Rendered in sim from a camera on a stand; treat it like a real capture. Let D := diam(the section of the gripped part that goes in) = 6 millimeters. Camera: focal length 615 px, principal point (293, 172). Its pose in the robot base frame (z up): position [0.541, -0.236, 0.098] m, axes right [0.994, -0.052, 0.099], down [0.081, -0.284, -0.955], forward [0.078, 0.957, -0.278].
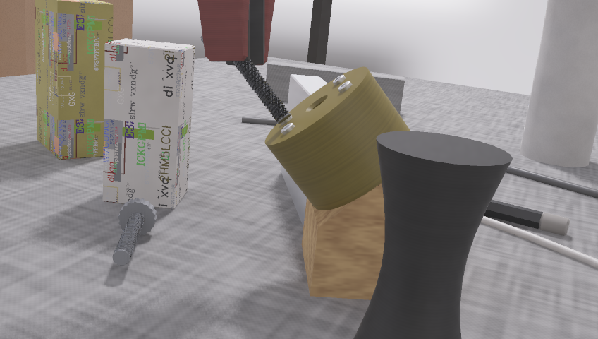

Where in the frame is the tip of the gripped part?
(284, 119)
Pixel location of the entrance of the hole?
(316, 103)
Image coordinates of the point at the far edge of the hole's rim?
(315, 102)
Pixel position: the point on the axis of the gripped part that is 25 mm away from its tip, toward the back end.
(243, 63)
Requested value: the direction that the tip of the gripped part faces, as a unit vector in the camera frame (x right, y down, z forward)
[0.59, 0.80, -0.08]
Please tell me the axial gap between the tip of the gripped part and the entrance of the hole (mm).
2 mm
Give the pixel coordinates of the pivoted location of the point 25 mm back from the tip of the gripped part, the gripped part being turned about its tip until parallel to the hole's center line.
(241, 61)
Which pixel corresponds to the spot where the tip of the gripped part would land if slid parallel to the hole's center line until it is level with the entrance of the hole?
(288, 124)
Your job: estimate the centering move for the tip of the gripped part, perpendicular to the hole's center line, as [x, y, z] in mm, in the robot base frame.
[9.1, -0.5, 8.2]
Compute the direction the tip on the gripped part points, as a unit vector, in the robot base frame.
[0.65, -0.34, -0.69]
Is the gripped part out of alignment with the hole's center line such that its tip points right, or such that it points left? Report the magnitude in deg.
0°
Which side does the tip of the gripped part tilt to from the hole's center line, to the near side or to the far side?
near side
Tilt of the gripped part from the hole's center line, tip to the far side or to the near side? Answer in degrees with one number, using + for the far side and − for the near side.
-20
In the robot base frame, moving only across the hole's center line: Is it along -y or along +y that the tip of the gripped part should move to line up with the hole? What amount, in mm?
-y, 1 mm
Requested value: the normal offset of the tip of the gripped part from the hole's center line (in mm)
12 mm
